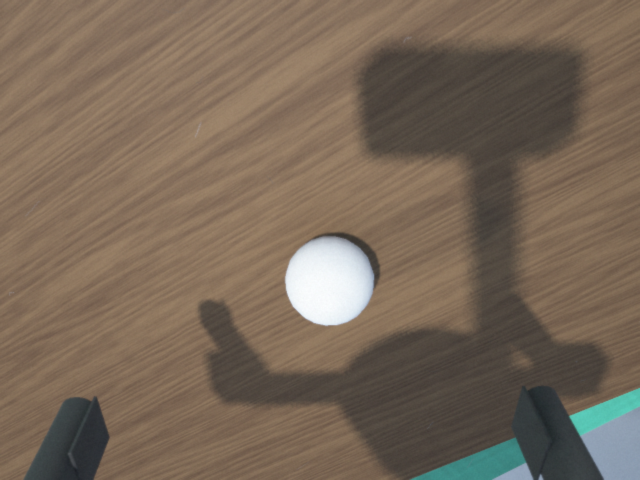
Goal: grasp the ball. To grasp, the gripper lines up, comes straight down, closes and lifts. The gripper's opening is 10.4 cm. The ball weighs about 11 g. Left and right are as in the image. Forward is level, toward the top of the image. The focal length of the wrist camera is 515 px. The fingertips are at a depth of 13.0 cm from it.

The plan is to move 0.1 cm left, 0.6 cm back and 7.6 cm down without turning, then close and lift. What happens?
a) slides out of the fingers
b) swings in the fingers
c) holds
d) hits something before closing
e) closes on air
c

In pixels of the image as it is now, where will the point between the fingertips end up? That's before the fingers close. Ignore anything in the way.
(305, 266)

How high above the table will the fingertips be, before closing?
0.7 cm

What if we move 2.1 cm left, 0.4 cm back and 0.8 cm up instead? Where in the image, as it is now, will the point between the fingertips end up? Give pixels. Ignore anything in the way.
(226, 449)

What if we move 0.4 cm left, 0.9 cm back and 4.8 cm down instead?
(299, 318)
